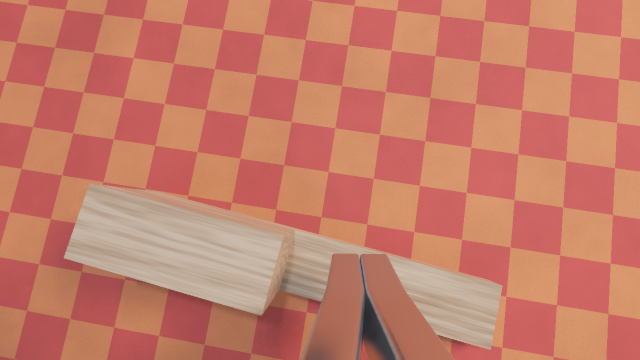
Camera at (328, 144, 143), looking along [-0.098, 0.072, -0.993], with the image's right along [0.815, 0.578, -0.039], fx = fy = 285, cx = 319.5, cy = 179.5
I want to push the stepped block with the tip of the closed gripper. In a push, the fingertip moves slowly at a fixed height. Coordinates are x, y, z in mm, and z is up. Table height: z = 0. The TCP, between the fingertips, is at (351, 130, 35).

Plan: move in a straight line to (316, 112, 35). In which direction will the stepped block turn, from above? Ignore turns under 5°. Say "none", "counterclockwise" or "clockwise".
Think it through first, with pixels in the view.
The push goes from (358, 280) to (253, 264).
In the view, it goes mostly left.
The center of mass is at (248, 252). Projected to the push's height, it's at (235, 258).
The push's line passes through the center of mass.
Pushing left, through the center of mass, slides it with almost no turn.
Answer: none

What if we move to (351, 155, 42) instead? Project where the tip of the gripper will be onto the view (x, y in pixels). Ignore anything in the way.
(401, 225)
